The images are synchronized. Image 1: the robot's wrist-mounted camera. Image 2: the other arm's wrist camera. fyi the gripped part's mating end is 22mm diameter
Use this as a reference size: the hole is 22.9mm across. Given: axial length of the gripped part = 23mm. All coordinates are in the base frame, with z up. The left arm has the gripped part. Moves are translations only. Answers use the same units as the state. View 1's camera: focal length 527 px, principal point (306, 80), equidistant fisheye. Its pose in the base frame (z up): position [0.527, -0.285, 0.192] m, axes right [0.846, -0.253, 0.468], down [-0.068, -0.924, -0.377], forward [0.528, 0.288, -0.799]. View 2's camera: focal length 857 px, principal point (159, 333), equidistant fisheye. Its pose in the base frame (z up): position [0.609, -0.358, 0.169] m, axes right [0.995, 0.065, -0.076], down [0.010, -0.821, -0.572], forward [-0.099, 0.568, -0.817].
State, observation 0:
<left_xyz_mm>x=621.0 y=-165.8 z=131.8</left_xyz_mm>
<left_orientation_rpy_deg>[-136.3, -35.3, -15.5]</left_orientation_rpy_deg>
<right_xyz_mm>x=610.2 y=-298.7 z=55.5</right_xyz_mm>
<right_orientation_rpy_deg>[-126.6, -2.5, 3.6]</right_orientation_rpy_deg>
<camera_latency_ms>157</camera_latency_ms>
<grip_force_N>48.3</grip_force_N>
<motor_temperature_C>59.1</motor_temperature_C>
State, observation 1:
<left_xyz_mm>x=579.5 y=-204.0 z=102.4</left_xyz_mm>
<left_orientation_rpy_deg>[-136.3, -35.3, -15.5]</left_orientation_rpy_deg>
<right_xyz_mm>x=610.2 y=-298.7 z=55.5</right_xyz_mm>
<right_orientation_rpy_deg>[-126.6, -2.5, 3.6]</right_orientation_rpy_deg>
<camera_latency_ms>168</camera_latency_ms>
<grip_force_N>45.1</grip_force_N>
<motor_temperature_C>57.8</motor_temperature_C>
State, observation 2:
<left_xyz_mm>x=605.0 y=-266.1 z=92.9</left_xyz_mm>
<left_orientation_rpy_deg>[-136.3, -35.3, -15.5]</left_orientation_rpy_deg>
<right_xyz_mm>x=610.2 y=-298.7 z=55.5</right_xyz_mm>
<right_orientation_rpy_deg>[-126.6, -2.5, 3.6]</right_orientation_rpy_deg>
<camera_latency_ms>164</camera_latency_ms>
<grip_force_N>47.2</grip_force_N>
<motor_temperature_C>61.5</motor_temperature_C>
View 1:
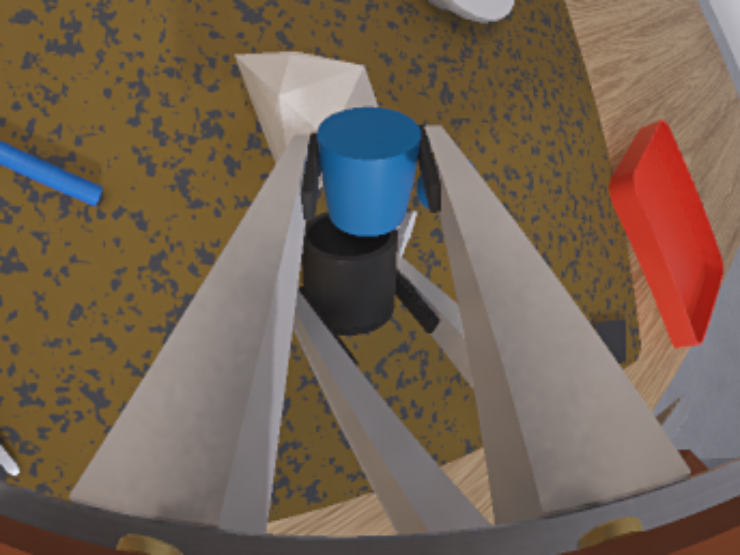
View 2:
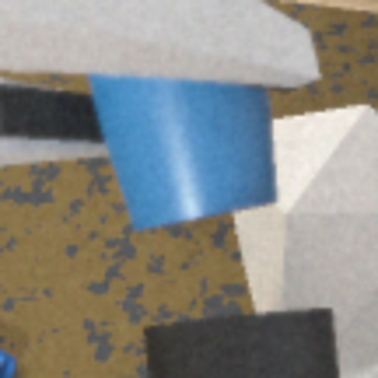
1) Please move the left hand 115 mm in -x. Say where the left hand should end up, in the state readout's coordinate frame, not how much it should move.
x=490.0 y=-266.1 z=92.9
